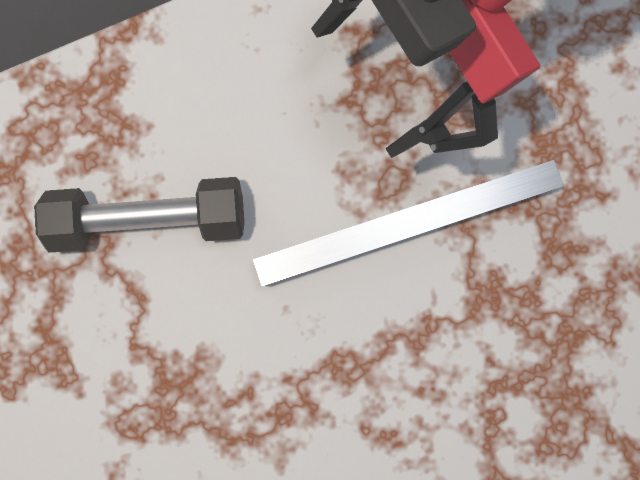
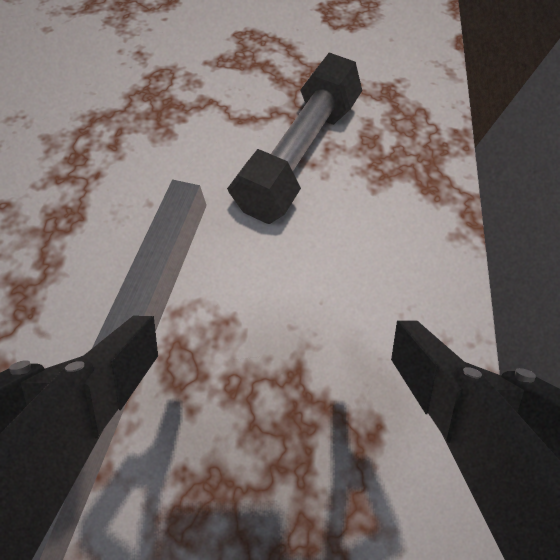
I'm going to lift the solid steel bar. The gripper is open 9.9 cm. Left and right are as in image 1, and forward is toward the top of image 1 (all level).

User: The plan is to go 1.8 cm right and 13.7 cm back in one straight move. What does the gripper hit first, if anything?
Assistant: Nothing
